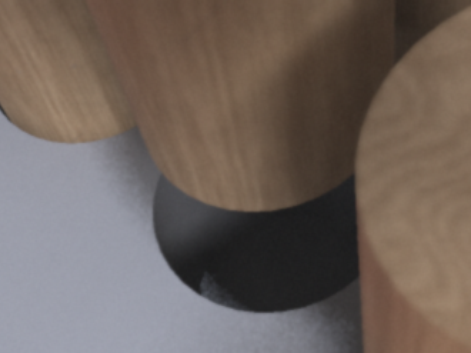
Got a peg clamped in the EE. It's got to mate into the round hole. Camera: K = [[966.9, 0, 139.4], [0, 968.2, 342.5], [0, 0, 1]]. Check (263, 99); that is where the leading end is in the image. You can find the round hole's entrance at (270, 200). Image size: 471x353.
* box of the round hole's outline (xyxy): [152, 97, 395, 312]
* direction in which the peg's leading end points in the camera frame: [0.23, 0.35, 0.91]
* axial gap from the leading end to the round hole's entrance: 11.5 mm
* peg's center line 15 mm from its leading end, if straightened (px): (247, 15)
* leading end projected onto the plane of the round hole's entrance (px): (273, 151)
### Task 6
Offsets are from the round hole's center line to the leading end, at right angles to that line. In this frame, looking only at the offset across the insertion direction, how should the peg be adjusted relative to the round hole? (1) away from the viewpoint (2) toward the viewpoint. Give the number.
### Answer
2
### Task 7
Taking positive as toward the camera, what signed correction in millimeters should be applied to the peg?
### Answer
+7.0 mm
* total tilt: 0°
